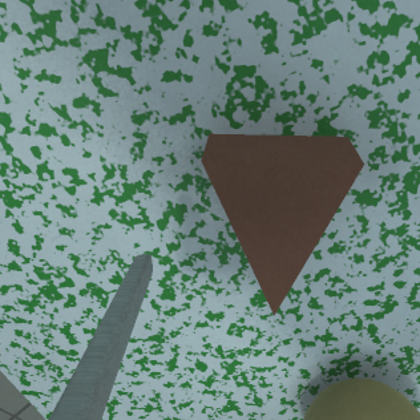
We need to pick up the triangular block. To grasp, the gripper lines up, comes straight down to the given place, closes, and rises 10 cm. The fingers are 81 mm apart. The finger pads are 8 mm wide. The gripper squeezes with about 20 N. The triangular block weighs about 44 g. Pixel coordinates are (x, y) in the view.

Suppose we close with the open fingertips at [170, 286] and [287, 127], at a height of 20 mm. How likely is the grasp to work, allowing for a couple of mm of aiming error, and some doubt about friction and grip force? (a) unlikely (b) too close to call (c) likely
b
